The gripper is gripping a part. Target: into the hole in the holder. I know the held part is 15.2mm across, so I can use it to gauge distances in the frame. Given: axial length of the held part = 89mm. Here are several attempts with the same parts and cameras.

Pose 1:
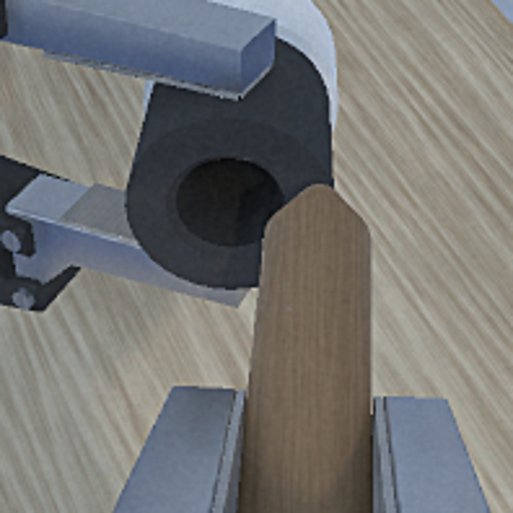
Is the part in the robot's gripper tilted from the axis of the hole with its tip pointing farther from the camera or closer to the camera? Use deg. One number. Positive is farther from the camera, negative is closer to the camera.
-5
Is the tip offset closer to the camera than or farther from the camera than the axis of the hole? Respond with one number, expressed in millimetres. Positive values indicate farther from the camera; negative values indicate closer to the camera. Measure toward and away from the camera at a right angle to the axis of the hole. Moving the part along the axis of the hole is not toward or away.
-7
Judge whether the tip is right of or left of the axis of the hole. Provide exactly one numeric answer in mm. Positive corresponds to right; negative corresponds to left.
+14
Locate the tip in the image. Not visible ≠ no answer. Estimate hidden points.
[319, 199]

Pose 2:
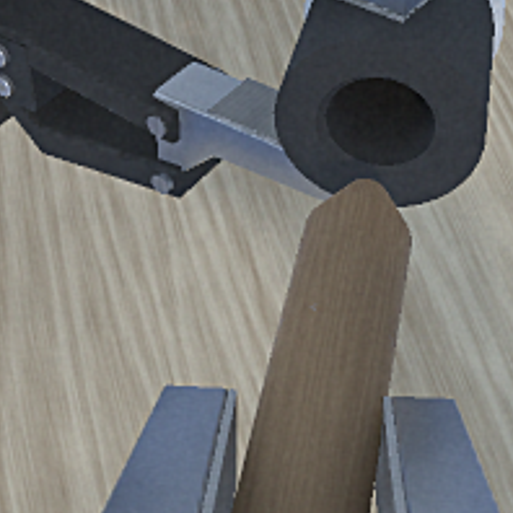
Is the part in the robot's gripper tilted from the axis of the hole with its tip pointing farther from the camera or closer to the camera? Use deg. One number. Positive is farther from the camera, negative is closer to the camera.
0
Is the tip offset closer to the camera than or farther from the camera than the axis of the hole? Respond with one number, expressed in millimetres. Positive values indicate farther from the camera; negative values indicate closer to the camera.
+2
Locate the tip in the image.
[367, 193]
